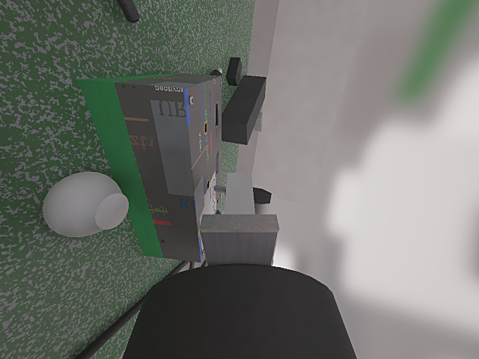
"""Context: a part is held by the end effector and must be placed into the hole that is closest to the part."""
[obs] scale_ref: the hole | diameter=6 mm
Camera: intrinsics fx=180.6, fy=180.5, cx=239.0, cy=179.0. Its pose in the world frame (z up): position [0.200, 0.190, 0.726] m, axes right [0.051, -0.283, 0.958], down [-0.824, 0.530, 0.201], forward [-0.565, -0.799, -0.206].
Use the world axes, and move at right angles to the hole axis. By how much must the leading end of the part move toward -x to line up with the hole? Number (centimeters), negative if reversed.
-0.6

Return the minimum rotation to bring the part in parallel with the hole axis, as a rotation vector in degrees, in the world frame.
[10, -2, 0]

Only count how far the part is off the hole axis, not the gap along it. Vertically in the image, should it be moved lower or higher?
Higher

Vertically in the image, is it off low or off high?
Low

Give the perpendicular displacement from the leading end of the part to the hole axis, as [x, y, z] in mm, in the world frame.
[5.9, 4.2, 0.8]

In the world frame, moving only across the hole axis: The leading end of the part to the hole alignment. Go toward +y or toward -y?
+y

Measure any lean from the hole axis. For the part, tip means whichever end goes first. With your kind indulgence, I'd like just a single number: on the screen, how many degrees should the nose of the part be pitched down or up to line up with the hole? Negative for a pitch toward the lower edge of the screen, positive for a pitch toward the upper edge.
-4°

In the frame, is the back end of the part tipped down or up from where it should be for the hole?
down

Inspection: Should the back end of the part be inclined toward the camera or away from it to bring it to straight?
The back end should be inclined 9° away from the camera.

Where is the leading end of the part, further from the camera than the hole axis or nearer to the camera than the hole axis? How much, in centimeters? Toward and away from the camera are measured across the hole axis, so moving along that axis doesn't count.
Can't tell exactly from this view: probably between 0.1 cm further and 1.6 cm further. A closer look or another angle would help.

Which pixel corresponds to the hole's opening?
[208, 184]

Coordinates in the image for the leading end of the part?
[214, 187]

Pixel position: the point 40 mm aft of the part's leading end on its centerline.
[264, 197]

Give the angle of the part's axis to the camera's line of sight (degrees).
70 degrees

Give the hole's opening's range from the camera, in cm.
13.9 cm

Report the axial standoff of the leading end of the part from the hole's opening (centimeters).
0.4 cm

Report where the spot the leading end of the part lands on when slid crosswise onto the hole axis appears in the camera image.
[213, 185]
